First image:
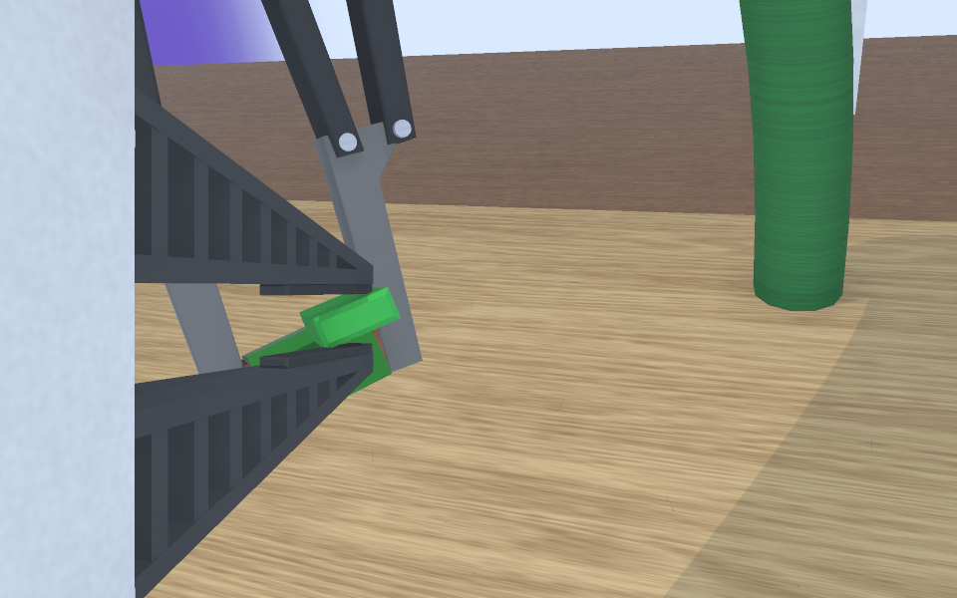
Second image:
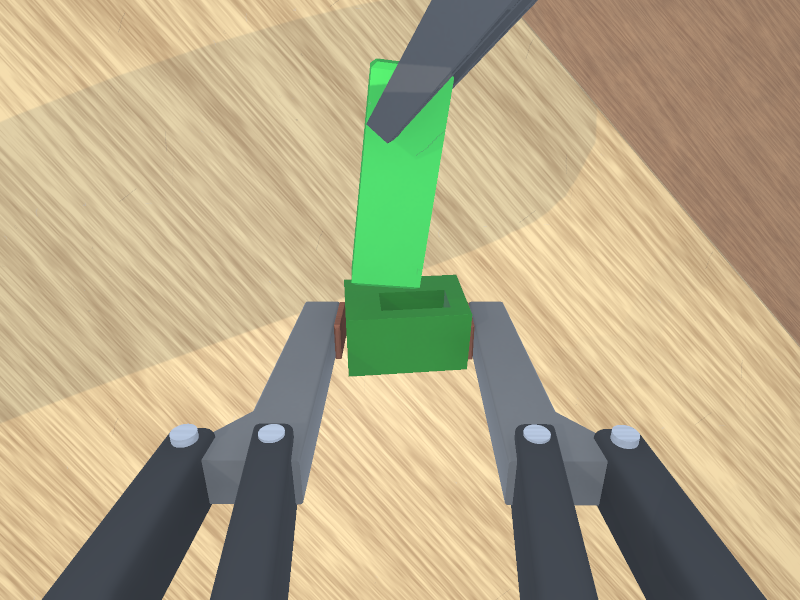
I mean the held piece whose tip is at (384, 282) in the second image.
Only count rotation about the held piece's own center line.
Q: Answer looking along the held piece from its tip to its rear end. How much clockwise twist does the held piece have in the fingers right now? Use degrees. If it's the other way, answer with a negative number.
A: 23
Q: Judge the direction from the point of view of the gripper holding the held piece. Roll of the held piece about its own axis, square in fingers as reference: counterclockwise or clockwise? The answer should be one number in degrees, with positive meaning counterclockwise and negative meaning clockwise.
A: 23
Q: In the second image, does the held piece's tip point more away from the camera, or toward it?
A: away
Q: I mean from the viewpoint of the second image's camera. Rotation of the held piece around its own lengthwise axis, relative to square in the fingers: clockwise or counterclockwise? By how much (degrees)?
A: counterclockwise, 23 degrees
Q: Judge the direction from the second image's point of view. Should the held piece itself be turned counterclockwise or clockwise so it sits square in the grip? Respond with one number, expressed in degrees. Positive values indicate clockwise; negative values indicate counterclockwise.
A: 23
